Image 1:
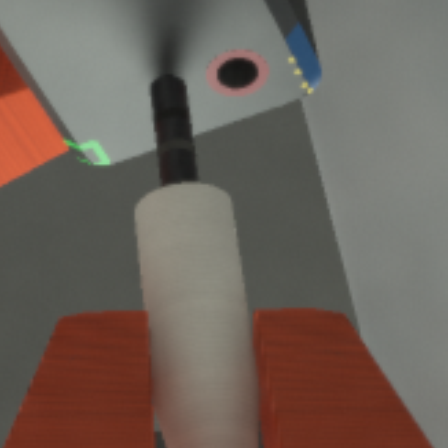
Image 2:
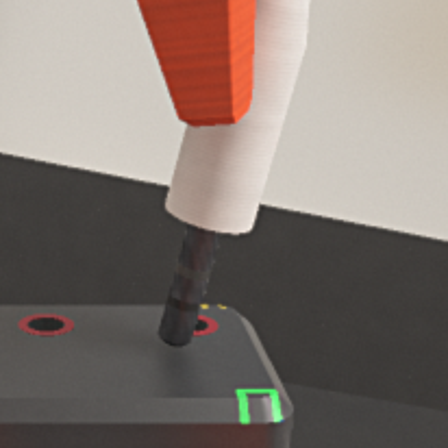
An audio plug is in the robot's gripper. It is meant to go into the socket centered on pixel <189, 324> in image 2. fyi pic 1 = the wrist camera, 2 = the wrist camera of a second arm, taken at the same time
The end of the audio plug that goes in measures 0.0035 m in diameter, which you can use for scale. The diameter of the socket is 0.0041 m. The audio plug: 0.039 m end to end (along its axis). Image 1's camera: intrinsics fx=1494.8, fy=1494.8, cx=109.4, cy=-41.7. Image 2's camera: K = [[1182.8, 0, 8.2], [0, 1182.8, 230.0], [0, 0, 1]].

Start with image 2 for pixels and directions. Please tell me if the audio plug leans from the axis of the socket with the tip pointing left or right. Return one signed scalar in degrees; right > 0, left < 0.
-12

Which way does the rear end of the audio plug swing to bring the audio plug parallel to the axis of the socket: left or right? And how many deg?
Left, 12°

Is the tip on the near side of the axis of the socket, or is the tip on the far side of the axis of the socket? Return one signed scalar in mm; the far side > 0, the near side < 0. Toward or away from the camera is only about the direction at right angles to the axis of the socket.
-7

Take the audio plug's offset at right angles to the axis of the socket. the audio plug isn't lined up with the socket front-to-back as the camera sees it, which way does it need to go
back, away from the camera

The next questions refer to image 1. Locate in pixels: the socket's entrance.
(237, 73)

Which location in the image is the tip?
(167, 81)

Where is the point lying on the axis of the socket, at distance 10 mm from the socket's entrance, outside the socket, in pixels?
(249, 147)

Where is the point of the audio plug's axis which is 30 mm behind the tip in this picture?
(204, 377)

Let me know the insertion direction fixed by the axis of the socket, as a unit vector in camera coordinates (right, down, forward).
[-0.04, -0.61, 0.79]

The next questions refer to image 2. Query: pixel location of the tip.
(173, 341)

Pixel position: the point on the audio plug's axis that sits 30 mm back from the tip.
(252, 58)

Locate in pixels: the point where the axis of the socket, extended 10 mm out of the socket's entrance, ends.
(194, 236)

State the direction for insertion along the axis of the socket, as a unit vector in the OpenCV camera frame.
[0.00, 0.95, 0.31]

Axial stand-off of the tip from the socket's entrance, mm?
1 mm

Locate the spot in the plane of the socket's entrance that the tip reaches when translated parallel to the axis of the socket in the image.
(172, 348)

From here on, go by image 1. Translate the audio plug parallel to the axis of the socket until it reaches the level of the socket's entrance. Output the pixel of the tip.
(166, 76)
